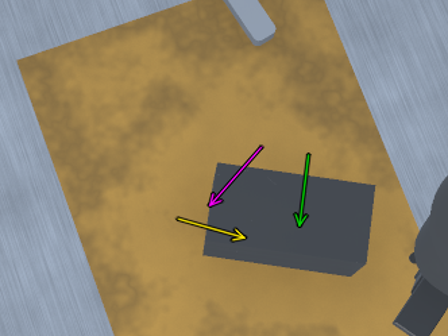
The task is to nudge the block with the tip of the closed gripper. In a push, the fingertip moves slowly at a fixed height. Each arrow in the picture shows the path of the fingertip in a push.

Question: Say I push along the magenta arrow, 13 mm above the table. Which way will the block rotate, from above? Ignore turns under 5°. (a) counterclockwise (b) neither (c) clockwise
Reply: a
